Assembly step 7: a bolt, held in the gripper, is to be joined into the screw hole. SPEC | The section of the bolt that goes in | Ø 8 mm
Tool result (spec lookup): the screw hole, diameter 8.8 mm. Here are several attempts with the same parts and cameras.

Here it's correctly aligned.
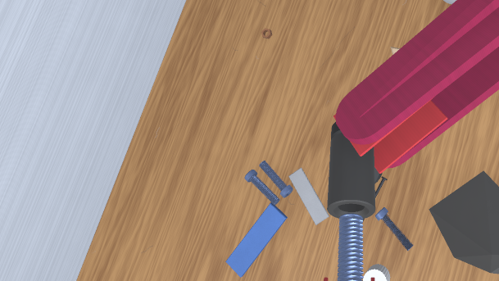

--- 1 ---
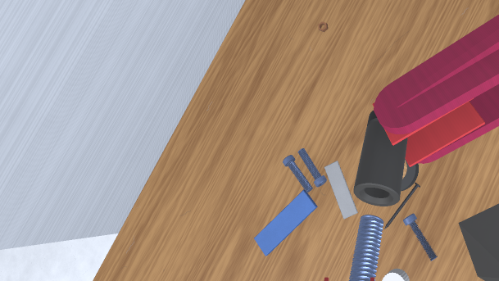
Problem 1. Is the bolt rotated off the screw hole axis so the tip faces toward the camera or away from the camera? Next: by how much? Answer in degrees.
0 deg
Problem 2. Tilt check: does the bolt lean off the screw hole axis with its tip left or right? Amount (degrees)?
0 deg
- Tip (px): (372, 219)
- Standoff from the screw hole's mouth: 8 mm

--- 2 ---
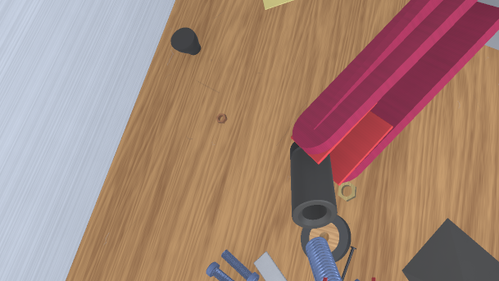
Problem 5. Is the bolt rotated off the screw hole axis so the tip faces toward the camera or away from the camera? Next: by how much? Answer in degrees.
Away, 17 deg
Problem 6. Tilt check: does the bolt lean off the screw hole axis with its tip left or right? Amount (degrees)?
Left, 10 deg
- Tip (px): (316, 246)
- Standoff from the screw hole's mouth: 8 mm

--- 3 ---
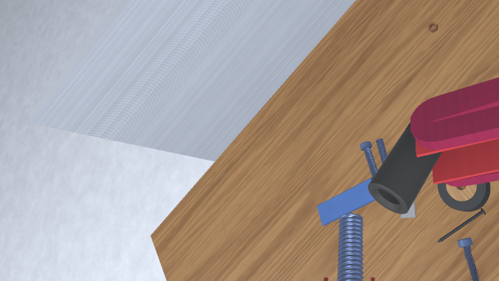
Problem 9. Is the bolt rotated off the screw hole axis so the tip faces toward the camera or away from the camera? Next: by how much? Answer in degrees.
Away, 8 deg
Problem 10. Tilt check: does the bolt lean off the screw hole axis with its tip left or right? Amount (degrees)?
Left, 32 deg
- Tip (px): (351, 217)
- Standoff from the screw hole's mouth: 13 mm

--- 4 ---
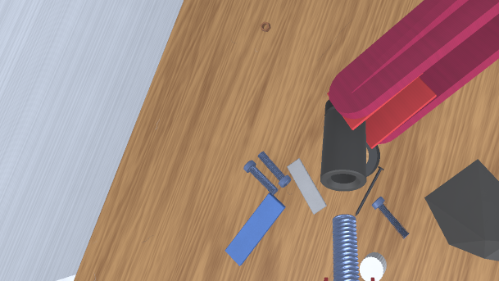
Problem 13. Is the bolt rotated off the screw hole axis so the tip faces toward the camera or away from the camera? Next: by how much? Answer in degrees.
Away, 2 deg
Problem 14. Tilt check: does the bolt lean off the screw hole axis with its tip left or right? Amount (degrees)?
Left, 3 deg
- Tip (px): (344, 218)
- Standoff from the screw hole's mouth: 12 mm

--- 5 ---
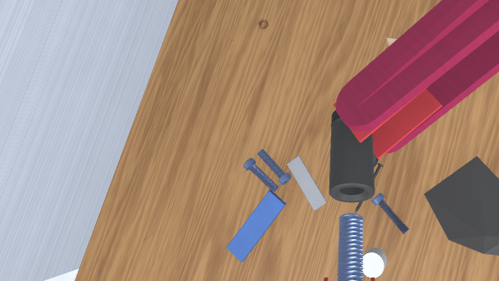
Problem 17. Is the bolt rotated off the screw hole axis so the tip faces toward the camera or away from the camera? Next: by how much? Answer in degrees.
Away, 2 deg
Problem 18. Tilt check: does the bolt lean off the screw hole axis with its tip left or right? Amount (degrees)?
Right, 1 deg
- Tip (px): (351, 217)
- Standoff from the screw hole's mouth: 10 mm

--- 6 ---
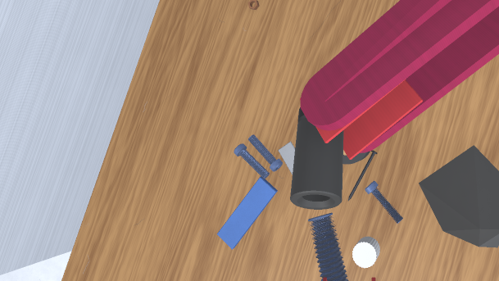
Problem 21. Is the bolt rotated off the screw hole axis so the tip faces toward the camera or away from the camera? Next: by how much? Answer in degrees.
Toward, 18 deg
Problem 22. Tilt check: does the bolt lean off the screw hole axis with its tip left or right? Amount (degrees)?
Left, 17 deg
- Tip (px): (320, 215)
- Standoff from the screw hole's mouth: 4 mm

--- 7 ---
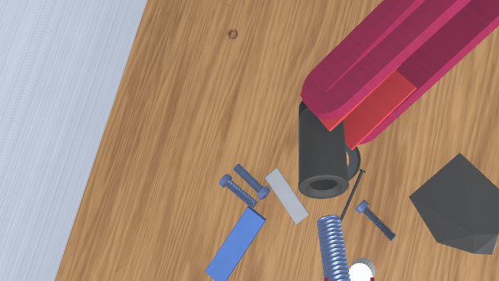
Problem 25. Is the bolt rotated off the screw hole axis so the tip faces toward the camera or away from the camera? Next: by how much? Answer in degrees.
Away, 1 deg
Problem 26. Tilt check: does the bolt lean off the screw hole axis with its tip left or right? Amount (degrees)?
Left, 6 deg
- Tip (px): (328, 219)
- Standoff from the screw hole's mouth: 6 mm
